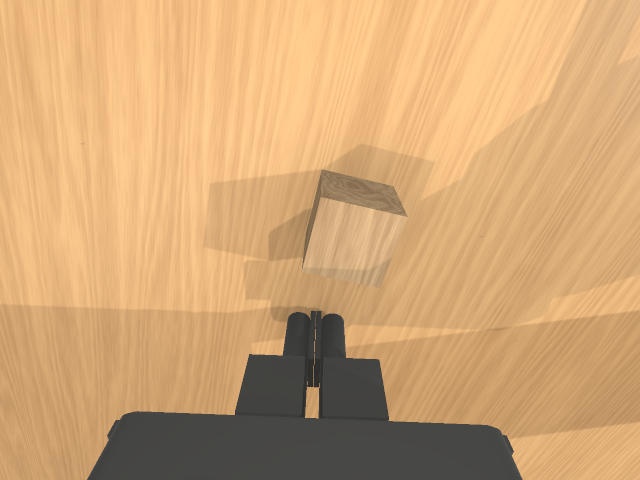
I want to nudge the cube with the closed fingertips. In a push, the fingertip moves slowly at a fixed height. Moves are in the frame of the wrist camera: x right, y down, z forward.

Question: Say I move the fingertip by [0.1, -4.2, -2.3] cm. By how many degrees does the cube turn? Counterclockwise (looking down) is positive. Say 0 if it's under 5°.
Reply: -12
